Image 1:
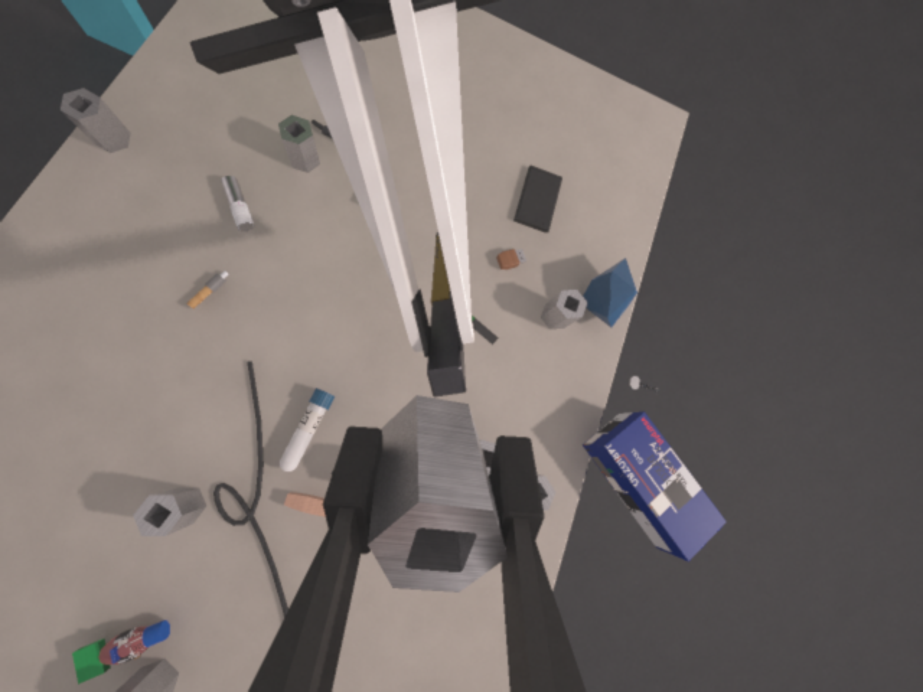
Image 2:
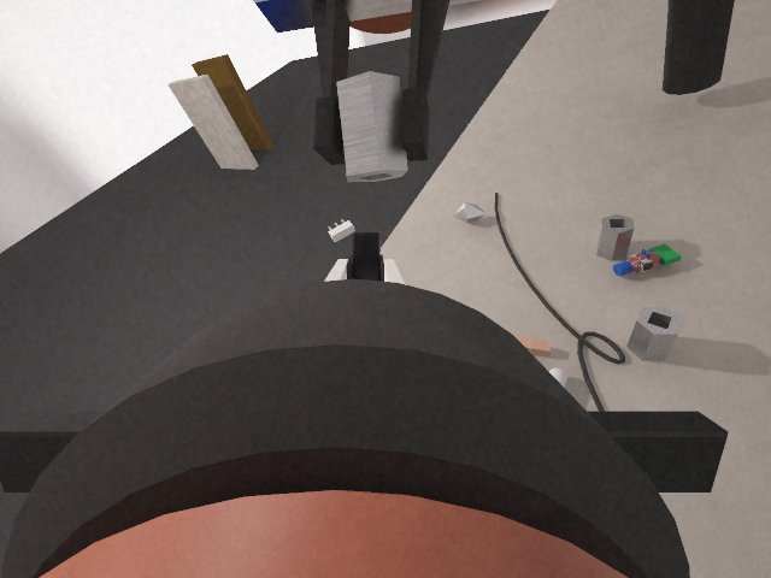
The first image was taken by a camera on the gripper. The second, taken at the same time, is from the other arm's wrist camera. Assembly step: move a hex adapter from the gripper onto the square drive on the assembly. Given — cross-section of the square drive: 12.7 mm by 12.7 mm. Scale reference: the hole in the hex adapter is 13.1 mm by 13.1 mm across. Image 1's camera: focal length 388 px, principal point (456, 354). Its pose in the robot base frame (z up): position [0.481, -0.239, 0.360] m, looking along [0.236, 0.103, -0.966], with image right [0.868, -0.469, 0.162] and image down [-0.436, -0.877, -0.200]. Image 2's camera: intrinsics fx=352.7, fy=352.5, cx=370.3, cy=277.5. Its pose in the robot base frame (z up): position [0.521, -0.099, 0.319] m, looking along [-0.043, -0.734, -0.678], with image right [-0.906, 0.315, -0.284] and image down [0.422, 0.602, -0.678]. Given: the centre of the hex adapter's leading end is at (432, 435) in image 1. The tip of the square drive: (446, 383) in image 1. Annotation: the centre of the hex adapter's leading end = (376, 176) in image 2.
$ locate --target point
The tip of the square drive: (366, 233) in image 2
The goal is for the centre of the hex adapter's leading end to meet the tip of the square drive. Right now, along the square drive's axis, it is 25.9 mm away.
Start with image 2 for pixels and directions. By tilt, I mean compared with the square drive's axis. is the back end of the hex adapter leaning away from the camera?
no

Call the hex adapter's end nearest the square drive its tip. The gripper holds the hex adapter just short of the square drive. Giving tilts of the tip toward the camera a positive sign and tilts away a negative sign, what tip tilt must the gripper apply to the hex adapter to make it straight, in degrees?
+6.5°

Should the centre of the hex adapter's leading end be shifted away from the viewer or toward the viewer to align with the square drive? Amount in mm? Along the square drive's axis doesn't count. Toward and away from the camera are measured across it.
1.4 mm away

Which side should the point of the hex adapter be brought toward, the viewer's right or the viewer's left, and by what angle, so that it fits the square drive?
The viewer's left, 6.3°

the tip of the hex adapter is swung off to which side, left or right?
right

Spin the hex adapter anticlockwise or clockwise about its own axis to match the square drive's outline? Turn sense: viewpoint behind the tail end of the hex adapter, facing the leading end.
Anticlockwise

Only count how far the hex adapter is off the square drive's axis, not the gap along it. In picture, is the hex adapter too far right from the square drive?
Yes

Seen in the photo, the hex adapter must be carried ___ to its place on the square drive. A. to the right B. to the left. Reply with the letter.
B
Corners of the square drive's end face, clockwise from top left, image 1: (429, 374), (458, 369), (463, 392), (435, 396)
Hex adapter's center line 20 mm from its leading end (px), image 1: (435, 484)
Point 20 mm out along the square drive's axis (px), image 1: (446, 422)
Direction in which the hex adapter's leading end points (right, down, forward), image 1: [-0.10, -0.45, 0.89]
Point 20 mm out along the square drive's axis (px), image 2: (367, 190)
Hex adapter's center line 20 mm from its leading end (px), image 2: (371, 132)
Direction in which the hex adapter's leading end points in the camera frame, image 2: [0.10, 0.99, 0.13]
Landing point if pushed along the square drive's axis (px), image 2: (375, 233)
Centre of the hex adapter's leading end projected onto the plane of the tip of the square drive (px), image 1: (434, 382)

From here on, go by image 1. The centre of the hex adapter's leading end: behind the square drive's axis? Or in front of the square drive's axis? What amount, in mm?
0.4 mm in front
